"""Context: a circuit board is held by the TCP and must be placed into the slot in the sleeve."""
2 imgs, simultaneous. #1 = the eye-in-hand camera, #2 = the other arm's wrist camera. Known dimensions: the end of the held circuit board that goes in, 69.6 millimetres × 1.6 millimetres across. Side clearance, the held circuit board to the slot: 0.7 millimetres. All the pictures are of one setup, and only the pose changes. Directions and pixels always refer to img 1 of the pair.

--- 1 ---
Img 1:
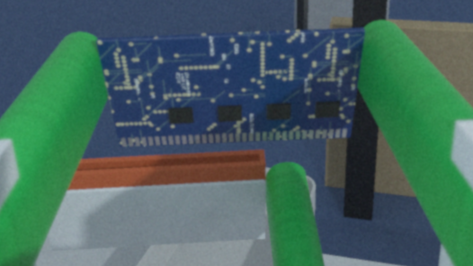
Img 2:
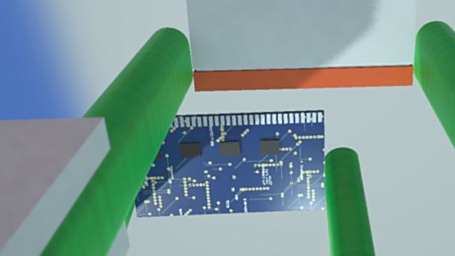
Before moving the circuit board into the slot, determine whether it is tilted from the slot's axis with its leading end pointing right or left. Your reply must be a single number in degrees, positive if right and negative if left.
0
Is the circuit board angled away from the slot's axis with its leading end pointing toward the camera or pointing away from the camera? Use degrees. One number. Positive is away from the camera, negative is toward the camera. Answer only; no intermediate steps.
0
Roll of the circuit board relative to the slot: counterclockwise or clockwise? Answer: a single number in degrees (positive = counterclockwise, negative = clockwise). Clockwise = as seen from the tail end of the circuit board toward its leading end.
-1
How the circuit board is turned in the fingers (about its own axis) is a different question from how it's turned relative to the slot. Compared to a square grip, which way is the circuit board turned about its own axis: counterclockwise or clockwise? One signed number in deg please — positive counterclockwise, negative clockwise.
0
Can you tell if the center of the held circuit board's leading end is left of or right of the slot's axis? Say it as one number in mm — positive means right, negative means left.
28
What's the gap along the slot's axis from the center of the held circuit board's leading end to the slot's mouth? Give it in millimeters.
9 mm

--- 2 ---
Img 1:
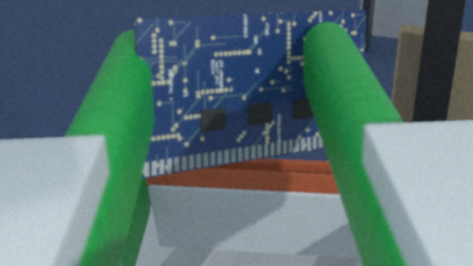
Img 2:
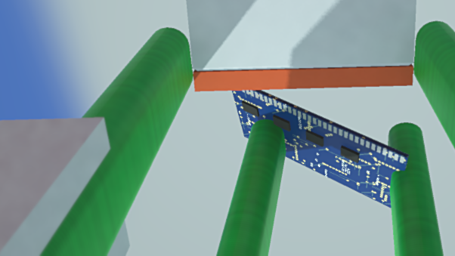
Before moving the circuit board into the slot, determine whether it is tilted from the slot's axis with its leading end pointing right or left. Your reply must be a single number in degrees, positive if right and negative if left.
1
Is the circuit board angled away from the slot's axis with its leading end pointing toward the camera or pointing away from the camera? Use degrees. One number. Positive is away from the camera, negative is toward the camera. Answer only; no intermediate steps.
-31
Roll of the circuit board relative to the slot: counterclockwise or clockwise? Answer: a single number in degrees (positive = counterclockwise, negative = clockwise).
31
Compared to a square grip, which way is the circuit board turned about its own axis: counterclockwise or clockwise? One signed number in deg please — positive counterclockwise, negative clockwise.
25
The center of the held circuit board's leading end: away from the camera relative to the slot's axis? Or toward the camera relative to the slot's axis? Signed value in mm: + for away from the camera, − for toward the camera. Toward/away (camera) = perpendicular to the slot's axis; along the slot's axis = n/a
-4
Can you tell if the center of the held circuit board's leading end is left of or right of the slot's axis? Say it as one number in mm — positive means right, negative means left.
-3
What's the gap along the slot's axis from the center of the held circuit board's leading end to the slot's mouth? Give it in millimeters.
9 mm

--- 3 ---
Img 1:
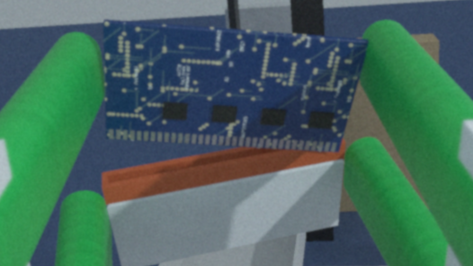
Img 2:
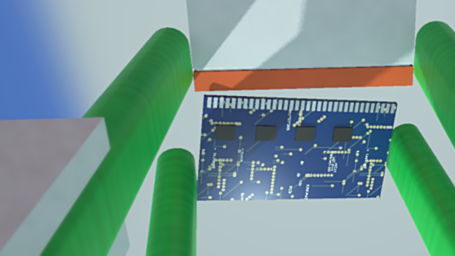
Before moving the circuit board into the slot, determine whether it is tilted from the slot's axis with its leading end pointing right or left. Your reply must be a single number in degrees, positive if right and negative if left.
-8
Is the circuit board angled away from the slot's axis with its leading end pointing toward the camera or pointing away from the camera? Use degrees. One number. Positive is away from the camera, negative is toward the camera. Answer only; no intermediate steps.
0
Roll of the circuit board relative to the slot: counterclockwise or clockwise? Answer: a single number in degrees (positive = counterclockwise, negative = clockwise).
-11
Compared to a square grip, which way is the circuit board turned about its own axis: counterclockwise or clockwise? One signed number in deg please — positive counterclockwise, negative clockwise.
0
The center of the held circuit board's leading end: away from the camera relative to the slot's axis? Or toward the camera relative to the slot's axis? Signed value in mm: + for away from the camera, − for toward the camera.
0
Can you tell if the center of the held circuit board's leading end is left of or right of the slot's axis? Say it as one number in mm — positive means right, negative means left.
0
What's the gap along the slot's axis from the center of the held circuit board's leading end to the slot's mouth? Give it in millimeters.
5 mm
